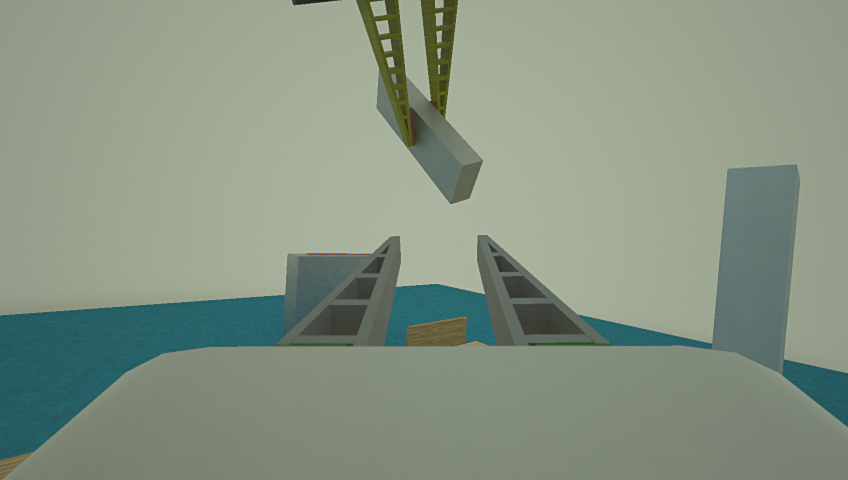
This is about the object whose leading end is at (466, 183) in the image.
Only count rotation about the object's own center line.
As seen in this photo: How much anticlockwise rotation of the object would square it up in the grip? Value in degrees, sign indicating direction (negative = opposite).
4.0
